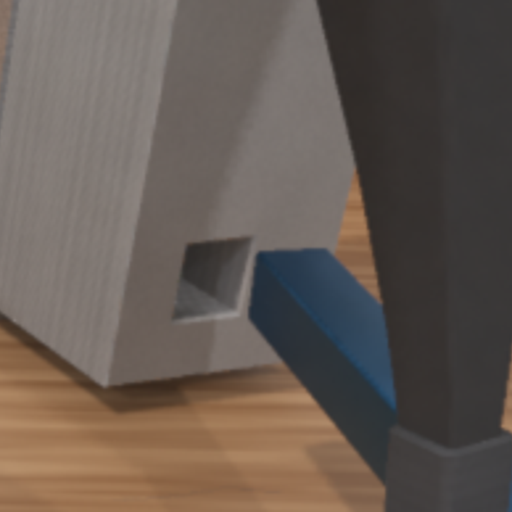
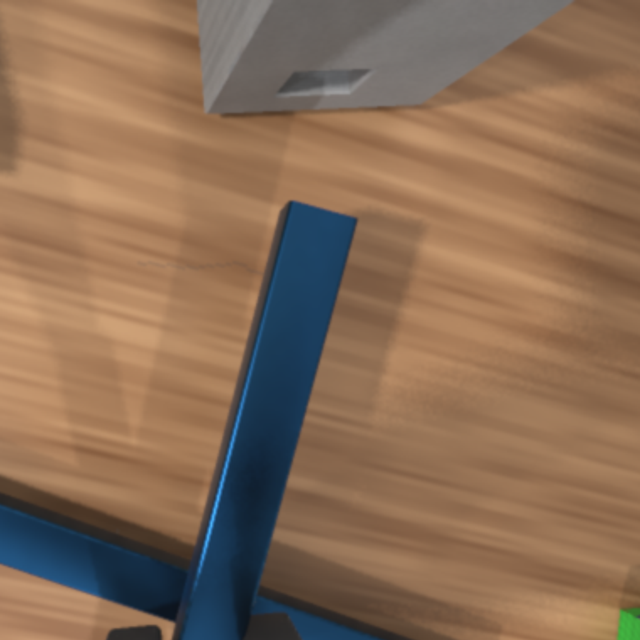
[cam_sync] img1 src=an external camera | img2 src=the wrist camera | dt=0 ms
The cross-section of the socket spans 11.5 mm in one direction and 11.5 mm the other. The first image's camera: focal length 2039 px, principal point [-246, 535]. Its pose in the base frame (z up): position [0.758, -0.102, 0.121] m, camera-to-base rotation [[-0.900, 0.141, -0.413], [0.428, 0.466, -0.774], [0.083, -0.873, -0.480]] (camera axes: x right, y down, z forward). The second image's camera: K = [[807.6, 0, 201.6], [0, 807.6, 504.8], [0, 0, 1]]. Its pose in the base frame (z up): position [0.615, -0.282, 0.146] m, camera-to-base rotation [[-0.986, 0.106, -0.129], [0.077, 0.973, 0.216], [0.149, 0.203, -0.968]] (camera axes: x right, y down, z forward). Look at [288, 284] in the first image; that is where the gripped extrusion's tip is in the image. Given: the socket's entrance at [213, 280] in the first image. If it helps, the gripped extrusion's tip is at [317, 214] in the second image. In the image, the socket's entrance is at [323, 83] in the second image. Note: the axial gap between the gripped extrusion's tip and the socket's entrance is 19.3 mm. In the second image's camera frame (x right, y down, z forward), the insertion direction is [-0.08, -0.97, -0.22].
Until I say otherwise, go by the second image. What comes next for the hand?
Tilt the gripped extrusion's back end 18 deg to the right and 5 deg further from the camera, pivoting on its tip. Roll it 5 deg clockwise, as seen from its back end. Move the gripped extrusion 1.7 mm to the right and 8.2 mm further from the camera. Then push it straight in.
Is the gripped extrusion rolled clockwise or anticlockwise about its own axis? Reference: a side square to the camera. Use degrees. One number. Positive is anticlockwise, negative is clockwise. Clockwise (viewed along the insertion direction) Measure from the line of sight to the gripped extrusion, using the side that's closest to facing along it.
-9
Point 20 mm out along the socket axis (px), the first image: [303, 335]
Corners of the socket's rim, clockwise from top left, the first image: [188, 245], [254, 238], [238, 313], [173, 321]
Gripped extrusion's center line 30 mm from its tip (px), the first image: [374, 382]
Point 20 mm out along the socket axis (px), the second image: [329, 224]
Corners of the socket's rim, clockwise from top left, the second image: [296, 72], [374, 69], [348, 93], [277, 96]
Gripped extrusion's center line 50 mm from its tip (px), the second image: [231, 543]
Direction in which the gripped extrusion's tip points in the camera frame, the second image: [0.24, -0.95, -0.17]
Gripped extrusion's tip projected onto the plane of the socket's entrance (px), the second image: [311, 68]
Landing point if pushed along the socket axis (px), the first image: [200, 233]
